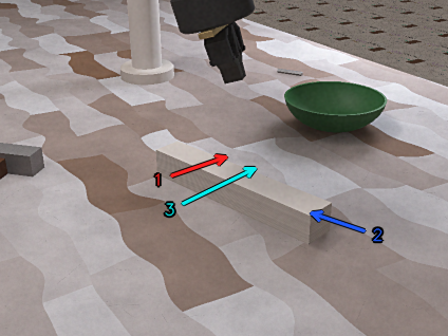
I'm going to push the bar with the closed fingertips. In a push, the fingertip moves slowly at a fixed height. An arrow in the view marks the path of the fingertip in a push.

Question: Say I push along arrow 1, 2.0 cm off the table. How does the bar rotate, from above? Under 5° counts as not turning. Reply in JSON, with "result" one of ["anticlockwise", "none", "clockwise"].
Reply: {"result": "clockwise"}

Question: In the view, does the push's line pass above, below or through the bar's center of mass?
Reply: Above it

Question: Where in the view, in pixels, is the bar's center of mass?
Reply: (236, 187)
